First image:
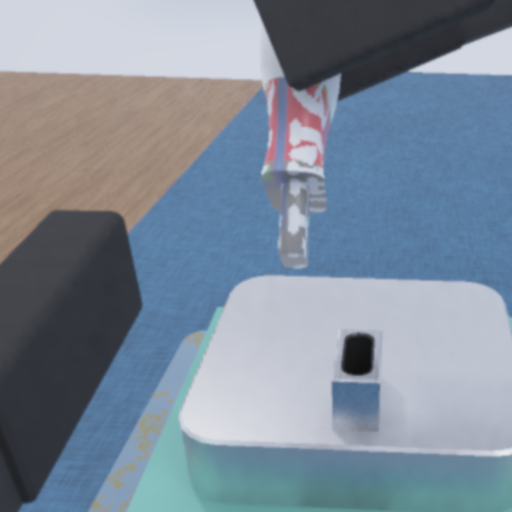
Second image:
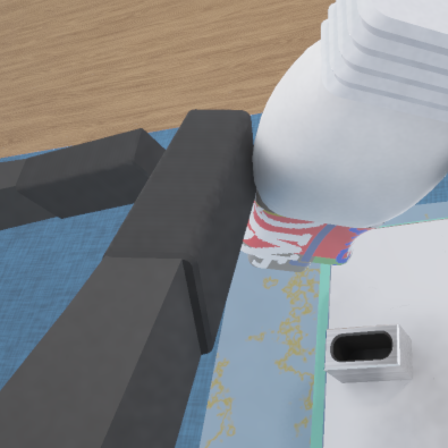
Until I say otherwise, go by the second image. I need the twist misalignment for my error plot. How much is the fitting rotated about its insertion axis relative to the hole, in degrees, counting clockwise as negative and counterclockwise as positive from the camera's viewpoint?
4°
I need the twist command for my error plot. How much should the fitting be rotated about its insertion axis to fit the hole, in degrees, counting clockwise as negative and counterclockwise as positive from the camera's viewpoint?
-4°
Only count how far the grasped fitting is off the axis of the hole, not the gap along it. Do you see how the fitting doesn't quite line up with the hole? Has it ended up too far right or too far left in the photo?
It's ended up too far left.
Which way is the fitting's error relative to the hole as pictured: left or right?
Left
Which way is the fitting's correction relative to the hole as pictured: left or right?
Right
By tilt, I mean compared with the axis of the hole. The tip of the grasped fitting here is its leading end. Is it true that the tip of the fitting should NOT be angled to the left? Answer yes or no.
yes
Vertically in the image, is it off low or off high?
High
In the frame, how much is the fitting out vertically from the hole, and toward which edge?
12 mm, toward the top edge
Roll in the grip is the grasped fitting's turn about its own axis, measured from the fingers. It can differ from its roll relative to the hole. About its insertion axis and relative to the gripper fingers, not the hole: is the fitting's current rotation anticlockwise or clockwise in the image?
anticlockwise
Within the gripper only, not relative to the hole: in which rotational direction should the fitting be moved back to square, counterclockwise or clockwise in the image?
Clockwise
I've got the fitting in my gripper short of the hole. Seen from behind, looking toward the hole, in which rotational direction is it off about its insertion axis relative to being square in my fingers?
Counter-clockwise
